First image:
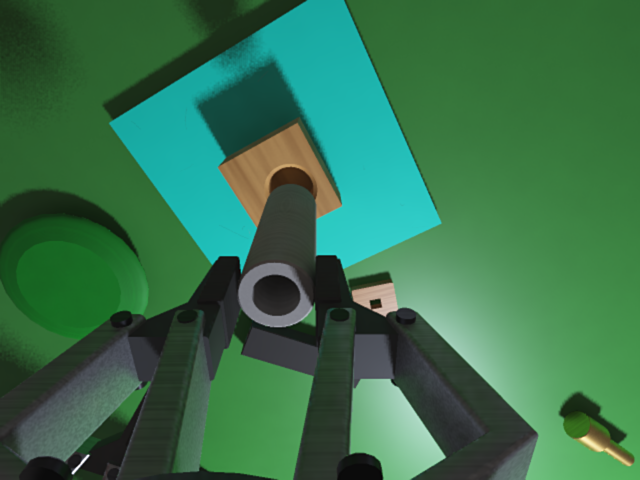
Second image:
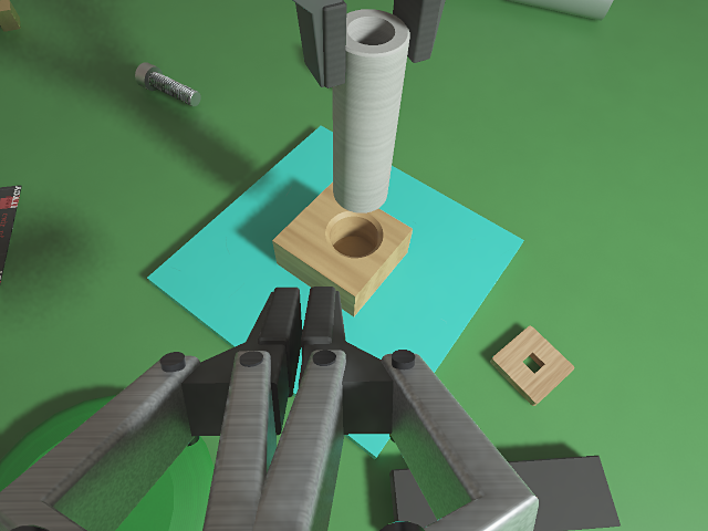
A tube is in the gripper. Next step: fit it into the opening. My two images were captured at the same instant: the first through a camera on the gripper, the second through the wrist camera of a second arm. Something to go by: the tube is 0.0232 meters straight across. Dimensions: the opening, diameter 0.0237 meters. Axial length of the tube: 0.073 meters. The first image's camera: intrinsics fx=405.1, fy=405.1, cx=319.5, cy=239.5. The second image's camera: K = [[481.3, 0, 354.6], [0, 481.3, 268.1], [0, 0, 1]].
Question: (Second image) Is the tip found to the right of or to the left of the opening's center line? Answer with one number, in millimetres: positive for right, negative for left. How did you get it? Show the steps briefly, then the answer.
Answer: Tip at (360, 191), opening at (354, 233)
Gap along the axis ≈ 29.3 mm
Pushed straight in, it lands at (357, 231)
Its miss has a component of 3.1 px right
Scale that way ≈ 2.1 px/mm
Offset = 3.1 / 2.1 = 1.5 mm
=> 1.5

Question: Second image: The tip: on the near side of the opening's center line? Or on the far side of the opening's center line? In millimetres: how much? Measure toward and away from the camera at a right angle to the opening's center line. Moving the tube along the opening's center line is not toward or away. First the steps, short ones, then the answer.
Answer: The second image: tip at (360, 191), opening at (354, 233)
The first image: tip at (291, 208), opening at (290, 190)
Let g be the gap along the axis, d the offset away from the second image's camera, and s the offset to the right in the second image
s ≈ 1.5 mm
In the second image it looks 18.0 mm out along the axis: 0.58 g + 0.82 d = 18.0
In the first image it looks 8.2 mm out along the axis: 0.31 g - 0.91 d + 0.26 s = 8.2
Solving: g = 29.1 mm, d = 1.3 mm
=> far side, 1.3 mm
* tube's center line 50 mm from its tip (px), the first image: (282, 259)
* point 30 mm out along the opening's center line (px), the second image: (356, 192)
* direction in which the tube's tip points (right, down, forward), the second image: [-0.03, 0.51, 0.86]
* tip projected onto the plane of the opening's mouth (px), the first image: (294, 188)

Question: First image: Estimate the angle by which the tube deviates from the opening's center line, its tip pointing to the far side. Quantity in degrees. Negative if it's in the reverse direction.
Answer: 0
